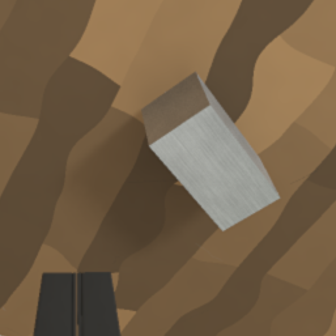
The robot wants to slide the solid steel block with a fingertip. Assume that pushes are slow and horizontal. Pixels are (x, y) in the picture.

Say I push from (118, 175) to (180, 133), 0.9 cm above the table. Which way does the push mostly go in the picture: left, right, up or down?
right

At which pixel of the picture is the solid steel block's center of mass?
(209, 152)

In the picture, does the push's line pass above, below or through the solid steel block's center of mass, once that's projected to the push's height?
Above it

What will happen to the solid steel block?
It slides, and turns clockwise by about 25° (seen from above).
